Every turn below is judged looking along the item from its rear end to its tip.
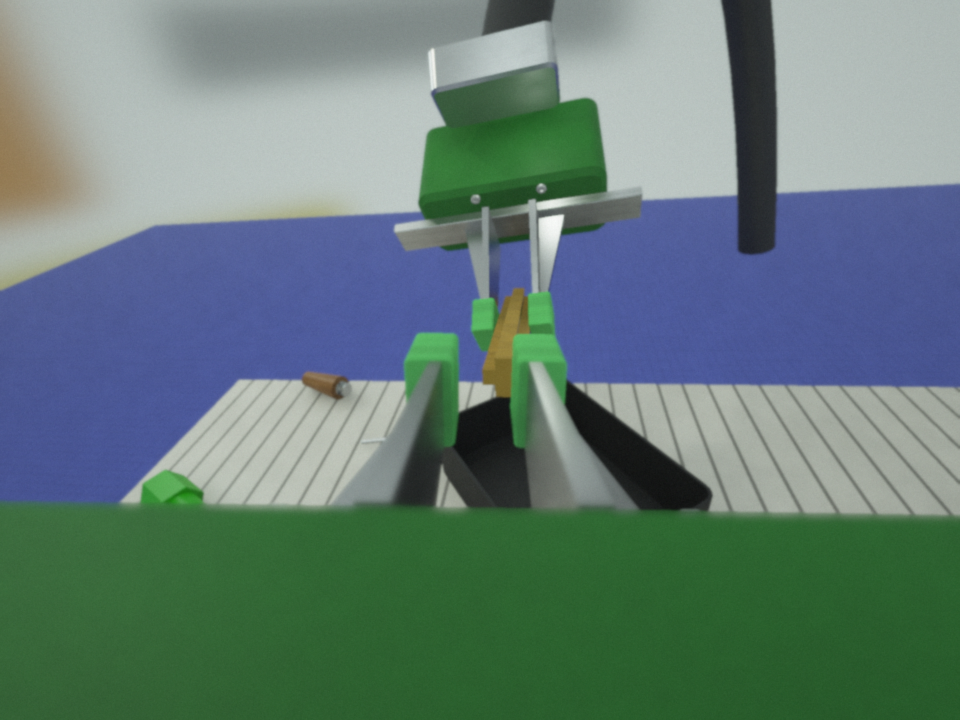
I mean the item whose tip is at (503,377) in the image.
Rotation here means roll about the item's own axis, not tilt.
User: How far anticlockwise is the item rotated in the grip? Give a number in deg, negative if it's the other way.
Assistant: 8
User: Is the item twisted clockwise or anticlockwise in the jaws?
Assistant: anticlockwise
